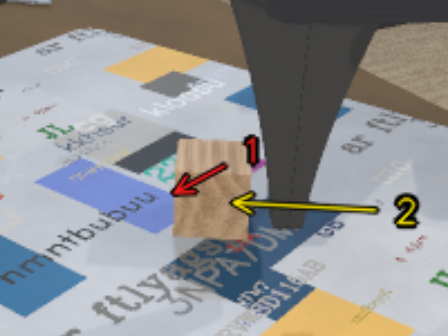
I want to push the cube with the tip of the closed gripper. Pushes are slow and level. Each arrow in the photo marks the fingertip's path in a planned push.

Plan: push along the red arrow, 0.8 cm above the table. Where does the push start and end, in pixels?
From [224, 165] to [175, 192]

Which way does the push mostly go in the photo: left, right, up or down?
left

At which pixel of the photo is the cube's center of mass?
[212, 188]

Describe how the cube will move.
It slides, and turns counterclockwise by about 30° (seen from above).
